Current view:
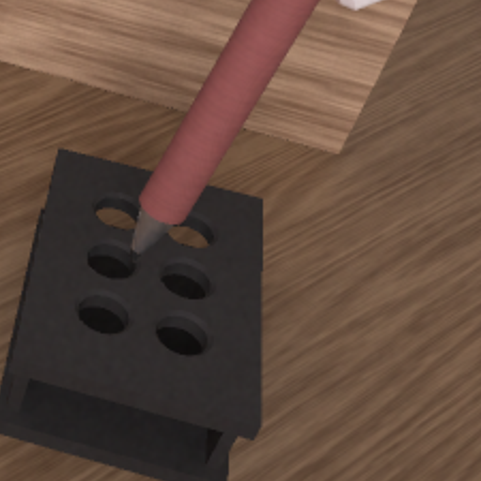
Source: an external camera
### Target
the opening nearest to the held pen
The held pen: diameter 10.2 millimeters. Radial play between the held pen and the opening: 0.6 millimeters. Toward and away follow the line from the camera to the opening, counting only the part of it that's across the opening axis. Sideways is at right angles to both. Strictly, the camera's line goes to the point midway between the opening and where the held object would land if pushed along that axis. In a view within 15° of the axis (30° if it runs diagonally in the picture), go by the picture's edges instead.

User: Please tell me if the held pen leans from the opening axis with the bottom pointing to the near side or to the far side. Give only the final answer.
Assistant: Near side

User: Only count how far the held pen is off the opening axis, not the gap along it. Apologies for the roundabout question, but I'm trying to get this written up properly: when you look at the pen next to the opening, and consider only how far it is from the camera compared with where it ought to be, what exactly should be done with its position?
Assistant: Move it closer to the camera

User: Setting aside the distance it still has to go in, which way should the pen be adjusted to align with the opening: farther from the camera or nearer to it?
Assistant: Nearer

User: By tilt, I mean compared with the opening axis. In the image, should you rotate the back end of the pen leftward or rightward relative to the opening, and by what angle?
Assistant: Leftward, 7.5°

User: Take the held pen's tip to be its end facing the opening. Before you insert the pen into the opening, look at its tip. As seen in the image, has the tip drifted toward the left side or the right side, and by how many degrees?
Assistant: The left side, 7.5 degrees

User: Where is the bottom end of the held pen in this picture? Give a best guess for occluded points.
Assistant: (130,261)

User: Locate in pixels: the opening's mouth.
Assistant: (104,311)

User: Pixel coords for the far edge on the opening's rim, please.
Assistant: (111,294)

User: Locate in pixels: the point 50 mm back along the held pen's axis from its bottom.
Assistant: (238,78)

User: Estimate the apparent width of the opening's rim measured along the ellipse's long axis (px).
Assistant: 53 px

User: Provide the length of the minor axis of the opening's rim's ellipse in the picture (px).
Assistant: 36 px

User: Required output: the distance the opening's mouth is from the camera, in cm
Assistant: 26.2 cm

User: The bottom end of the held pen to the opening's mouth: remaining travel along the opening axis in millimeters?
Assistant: 13 mm

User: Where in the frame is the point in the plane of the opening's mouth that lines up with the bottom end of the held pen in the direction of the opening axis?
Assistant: (114,303)

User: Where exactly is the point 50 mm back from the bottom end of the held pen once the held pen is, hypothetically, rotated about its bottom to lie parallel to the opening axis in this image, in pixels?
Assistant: (201,75)
